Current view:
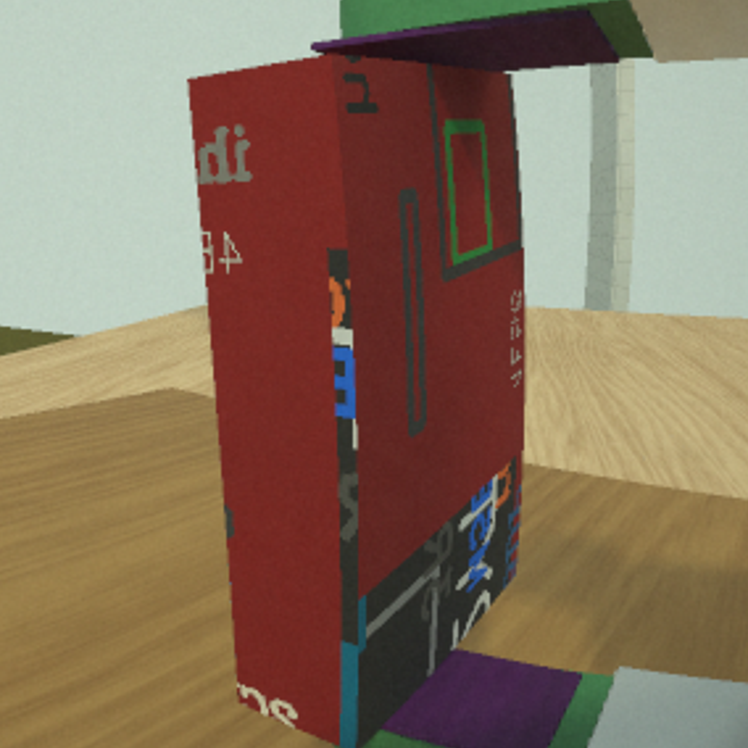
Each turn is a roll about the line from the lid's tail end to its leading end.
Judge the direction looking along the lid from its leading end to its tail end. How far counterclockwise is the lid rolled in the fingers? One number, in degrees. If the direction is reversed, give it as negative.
-8
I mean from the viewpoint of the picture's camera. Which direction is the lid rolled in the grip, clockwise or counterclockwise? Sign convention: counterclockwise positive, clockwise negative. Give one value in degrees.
8
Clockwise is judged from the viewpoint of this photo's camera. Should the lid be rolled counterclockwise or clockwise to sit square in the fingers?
Clockwise
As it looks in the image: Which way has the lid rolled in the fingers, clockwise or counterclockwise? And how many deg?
8° counterclockwise
